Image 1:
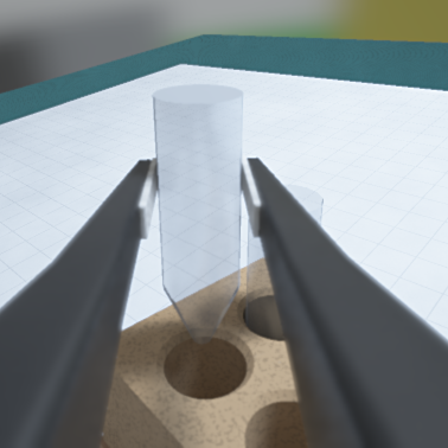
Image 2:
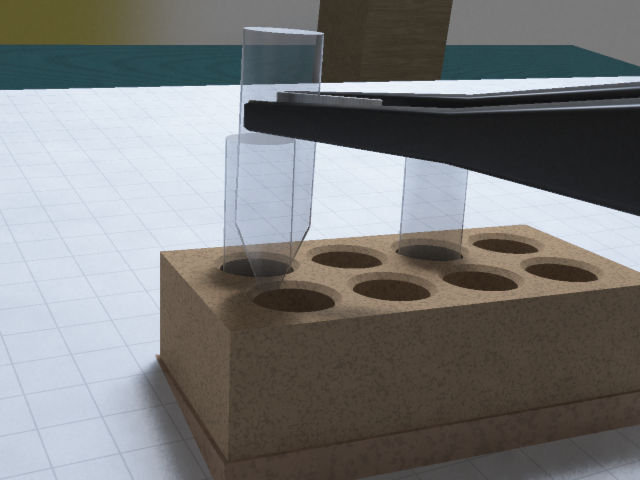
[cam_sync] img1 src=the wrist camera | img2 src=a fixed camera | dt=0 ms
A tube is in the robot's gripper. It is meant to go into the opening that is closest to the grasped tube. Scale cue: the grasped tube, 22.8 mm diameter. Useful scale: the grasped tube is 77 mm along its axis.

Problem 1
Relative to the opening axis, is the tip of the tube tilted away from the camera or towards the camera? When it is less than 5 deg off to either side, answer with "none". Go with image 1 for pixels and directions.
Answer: none
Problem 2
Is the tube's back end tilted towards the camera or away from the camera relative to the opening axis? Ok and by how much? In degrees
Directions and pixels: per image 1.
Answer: towards, 1 deg
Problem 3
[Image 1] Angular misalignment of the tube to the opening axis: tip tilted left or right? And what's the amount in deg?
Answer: 0 deg
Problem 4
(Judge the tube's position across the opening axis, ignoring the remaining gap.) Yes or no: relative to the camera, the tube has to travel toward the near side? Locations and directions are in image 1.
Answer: Yes
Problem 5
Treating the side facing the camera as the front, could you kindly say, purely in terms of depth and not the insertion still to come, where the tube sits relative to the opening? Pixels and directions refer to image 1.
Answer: Behind it
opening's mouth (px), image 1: x=205, y=360
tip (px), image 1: x=202, y=337
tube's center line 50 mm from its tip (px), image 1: x=199, y=190
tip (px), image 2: x=268, y=288
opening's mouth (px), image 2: x=294, y=295
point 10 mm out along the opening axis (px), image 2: x=295, y=264
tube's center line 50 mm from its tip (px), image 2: x=278, y=125
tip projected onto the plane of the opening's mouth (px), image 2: x=268, y=292
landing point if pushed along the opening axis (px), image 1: x=202, y=341
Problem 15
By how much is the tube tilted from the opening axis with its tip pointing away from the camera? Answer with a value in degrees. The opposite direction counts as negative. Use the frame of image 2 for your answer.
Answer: 0
